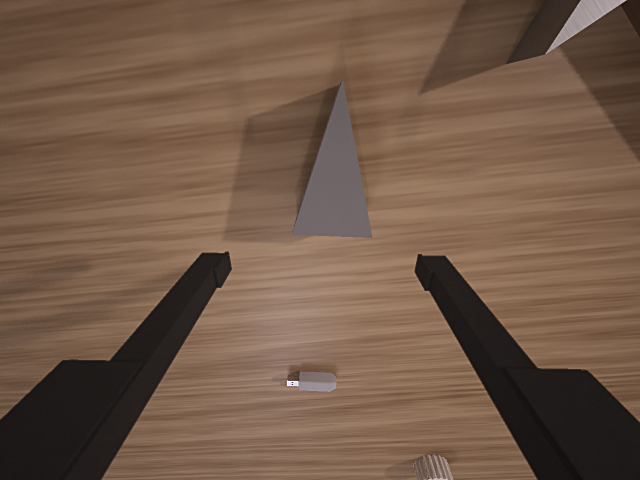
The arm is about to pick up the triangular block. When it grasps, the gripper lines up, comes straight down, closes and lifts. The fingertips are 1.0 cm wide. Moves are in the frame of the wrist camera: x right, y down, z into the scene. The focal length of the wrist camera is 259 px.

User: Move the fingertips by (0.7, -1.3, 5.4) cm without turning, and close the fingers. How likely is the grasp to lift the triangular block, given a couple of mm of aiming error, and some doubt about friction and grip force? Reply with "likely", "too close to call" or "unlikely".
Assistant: too close to call
